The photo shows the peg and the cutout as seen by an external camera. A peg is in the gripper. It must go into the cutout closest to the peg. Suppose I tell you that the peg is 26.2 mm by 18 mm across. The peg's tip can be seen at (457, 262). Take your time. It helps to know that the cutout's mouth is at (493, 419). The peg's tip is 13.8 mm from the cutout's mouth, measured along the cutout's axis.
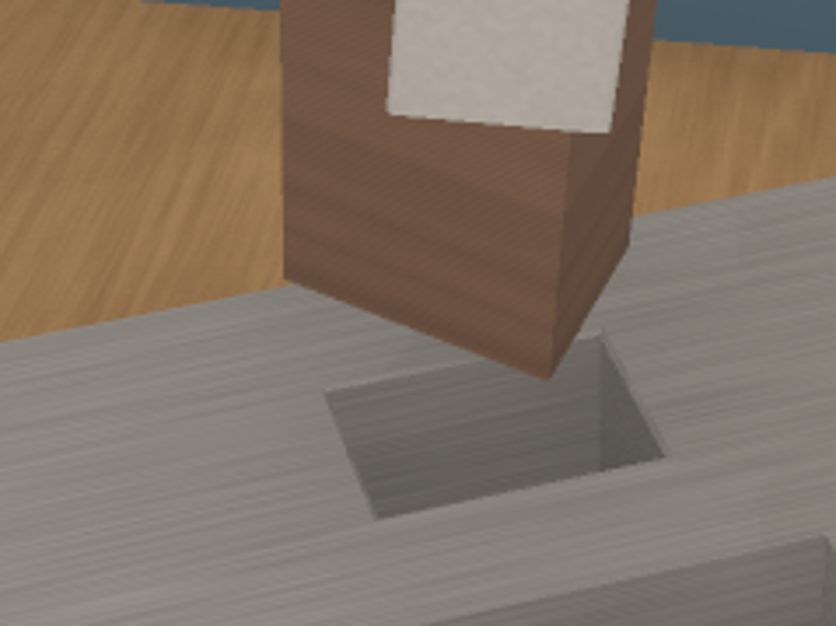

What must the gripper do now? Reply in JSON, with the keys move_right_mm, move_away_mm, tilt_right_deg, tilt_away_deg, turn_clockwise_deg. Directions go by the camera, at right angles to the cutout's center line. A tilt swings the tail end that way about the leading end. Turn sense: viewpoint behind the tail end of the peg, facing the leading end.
{"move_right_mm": 2.7, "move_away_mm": -5.7, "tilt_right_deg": -4, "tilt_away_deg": 11, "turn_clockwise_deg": -42}

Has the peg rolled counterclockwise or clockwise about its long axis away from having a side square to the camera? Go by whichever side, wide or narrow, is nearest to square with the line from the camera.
Clockwise
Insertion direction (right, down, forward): [0.05, 0.84, 0.55]
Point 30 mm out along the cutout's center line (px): (484, 150)
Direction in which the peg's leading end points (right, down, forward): [-0.01, 0.72, 0.70]
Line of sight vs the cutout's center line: 50°
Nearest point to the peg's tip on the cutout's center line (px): (489, 300)
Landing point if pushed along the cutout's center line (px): (462, 381)
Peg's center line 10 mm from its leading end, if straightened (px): (453, 172)
